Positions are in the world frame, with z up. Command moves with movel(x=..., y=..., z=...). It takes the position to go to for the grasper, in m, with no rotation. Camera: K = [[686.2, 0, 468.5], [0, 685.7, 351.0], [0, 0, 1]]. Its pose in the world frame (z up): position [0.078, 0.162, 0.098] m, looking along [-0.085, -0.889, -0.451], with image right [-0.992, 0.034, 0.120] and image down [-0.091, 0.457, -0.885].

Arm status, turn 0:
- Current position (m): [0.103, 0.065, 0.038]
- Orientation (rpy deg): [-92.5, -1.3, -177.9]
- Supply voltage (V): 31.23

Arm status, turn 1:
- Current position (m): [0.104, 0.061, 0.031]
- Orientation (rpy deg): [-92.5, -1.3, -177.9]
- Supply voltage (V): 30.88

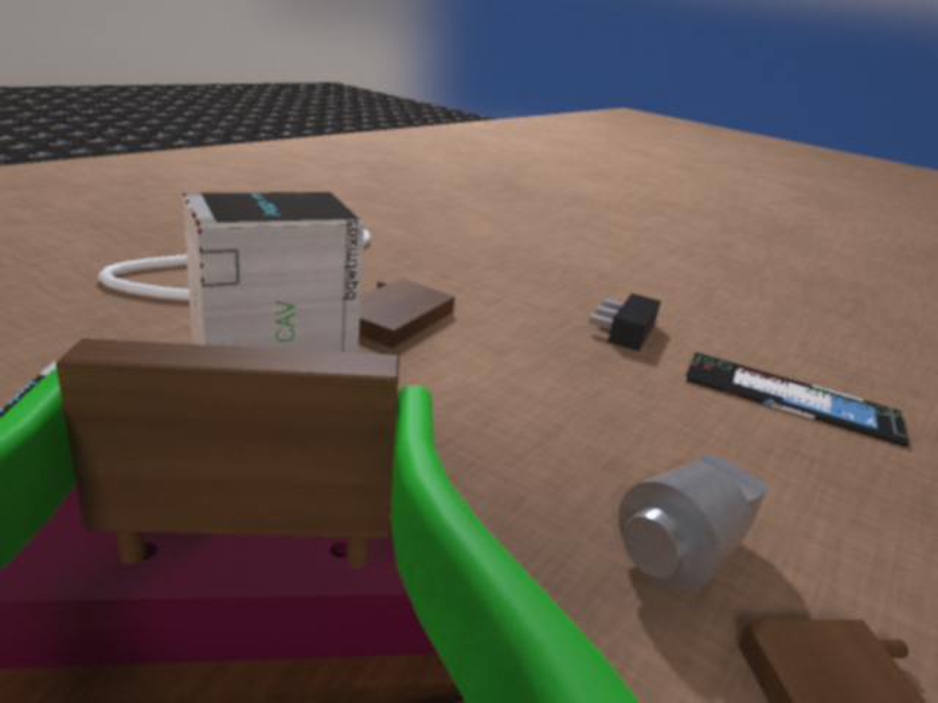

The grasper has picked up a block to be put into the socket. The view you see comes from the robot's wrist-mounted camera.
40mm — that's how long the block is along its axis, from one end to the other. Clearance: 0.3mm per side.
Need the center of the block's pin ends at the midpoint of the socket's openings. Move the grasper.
movel(x=0.109, y=0.045, z=0.017)
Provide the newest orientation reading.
[-92.5, -1.3, -177.9]
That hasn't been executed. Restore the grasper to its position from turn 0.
movel(x=0.103, y=0.065, z=0.038)
